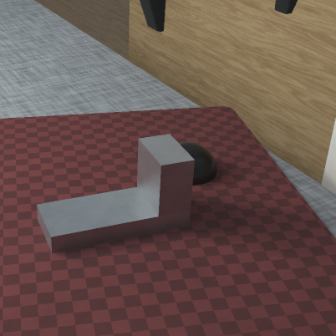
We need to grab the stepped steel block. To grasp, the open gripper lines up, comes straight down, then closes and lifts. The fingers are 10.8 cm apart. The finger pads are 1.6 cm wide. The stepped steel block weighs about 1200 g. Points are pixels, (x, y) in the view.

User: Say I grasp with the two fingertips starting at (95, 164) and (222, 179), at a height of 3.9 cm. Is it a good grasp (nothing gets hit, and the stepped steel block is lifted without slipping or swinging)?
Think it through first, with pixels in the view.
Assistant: Way in: clear.
The fingers overlap it by 2.4 cm from their tips.
Width at the pads: 4.3 cm
Once gripped, the pads press on it about 25° from head-on.
Weight: about 1200 g
Center of mass: (134, 198), 2.6 cm horizontally from the middle of where it's gripped
That's more twist than the pads can resist.
Answer: No.
